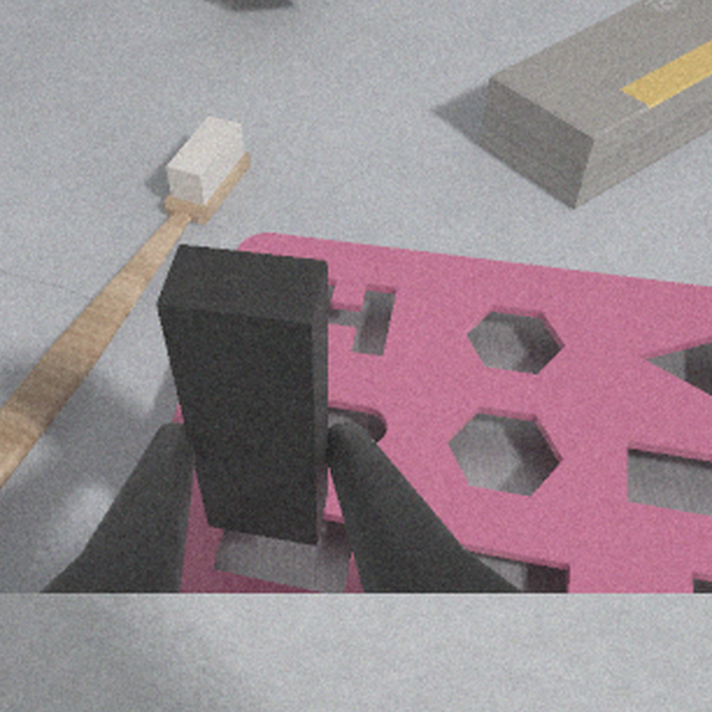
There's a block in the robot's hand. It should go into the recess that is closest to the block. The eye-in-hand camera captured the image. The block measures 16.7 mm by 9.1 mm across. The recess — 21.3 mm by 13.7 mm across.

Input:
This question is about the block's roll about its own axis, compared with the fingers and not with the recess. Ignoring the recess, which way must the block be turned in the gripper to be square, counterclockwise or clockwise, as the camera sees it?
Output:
It must be turned counterclockwise in the gripper.
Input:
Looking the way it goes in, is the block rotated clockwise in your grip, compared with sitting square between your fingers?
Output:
Yes
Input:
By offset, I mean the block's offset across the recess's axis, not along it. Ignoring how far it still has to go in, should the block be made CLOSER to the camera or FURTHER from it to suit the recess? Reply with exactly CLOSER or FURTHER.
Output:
CLOSER
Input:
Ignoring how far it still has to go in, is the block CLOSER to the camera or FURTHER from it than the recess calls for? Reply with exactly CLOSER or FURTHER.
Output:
FURTHER
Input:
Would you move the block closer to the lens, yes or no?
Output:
Yes
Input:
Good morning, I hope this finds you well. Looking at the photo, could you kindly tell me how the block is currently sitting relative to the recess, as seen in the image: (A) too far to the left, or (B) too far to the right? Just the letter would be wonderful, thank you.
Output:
A
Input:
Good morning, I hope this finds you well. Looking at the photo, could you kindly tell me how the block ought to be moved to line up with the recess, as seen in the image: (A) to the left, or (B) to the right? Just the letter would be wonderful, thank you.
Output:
B
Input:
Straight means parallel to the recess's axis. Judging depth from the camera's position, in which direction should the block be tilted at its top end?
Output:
Away from the camera's position
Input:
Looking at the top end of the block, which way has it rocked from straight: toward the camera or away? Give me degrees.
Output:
Toward the camera, 2°
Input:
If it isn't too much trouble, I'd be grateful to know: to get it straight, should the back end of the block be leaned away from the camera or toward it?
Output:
Away
